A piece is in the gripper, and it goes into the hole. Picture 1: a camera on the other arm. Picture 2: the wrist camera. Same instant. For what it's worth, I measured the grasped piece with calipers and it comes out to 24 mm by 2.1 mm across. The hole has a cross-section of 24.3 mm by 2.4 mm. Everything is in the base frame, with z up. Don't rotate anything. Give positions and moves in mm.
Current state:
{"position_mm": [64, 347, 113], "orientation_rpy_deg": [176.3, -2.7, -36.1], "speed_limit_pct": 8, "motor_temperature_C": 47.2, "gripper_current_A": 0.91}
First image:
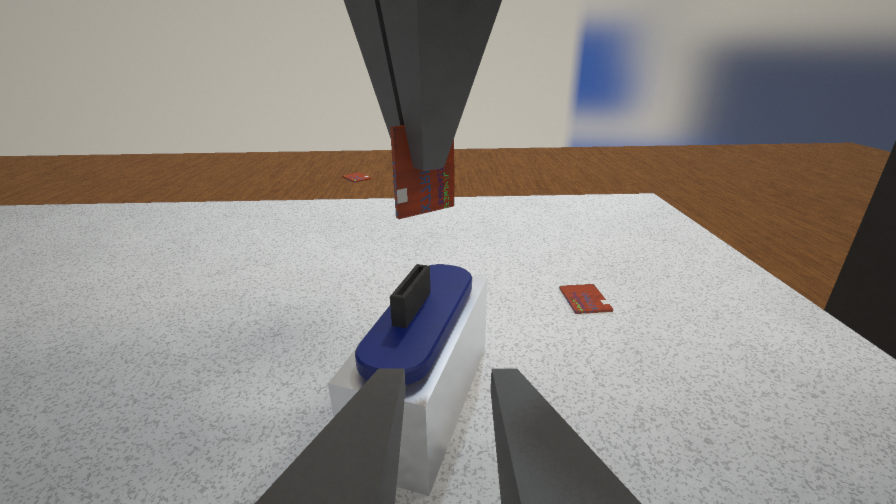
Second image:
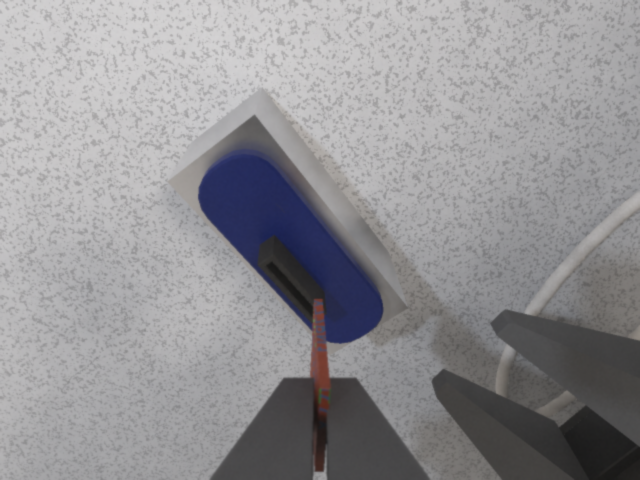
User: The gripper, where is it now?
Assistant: [64, 347, 113]
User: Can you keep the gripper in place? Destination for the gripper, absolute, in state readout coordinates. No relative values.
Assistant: [64, 347, 113]
